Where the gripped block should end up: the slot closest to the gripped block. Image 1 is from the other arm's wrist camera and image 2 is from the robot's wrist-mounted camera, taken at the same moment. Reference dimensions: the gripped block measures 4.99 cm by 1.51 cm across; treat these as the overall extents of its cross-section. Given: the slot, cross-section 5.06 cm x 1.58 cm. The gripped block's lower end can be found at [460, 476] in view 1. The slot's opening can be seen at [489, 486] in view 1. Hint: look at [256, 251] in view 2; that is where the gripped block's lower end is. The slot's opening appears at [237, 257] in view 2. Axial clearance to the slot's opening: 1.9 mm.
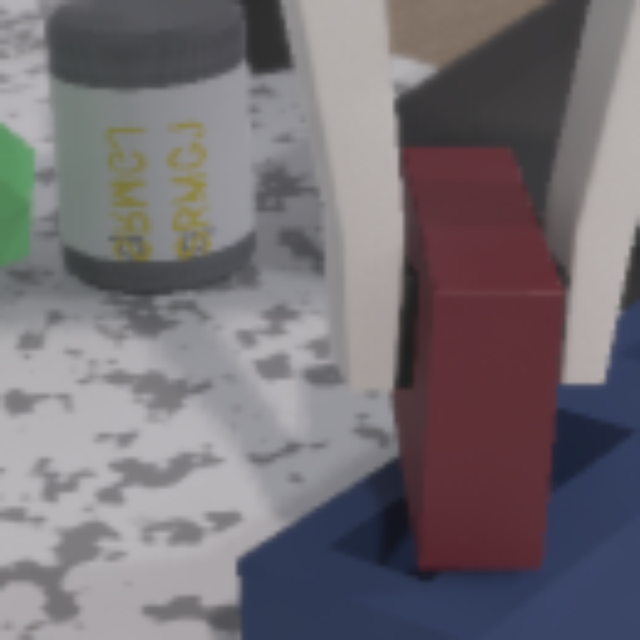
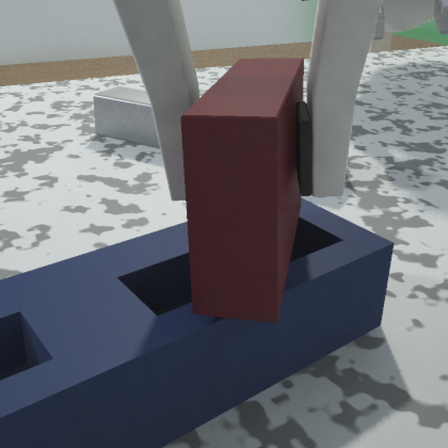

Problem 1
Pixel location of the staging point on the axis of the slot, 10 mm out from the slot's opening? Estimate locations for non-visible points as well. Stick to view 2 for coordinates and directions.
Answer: [239, 216]
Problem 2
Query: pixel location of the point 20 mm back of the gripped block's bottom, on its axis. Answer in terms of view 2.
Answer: [255, 164]
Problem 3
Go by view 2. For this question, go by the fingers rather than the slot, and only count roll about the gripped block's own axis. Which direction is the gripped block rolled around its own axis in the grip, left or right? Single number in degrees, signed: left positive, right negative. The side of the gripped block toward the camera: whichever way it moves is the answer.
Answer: 8
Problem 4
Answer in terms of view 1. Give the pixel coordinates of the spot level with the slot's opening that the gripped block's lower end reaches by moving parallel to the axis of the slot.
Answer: [460, 488]
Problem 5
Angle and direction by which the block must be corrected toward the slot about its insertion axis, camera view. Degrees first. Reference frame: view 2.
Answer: 40° clockwise
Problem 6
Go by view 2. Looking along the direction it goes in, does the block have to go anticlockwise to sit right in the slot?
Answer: No
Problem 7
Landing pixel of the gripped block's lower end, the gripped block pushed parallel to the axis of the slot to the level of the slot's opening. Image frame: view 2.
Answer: [255, 259]
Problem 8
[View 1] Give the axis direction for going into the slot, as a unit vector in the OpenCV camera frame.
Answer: [0.03, 0.90, 0.43]
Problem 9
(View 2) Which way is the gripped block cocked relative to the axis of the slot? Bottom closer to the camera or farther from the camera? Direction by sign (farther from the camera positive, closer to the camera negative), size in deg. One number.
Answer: -1
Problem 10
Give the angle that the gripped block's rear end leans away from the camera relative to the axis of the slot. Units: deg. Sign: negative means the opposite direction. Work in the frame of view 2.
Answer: 1
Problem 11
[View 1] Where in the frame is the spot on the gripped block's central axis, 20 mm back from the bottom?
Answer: [468, 337]
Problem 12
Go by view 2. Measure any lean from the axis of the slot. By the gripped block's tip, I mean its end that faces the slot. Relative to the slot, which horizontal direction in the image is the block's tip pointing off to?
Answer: Right
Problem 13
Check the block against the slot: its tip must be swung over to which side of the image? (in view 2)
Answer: Left
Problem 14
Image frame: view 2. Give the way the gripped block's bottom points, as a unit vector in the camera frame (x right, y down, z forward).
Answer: [0.04, 0.93, 0.37]
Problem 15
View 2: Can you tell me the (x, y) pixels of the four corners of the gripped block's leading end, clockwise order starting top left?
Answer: [242, 202], [301, 206], [277, 324], [192, 315]
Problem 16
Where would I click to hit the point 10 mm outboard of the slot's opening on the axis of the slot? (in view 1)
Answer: [489, 418]
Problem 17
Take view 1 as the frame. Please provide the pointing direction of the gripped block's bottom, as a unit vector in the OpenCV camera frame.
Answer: [-0.03, 0.90, 0.43]
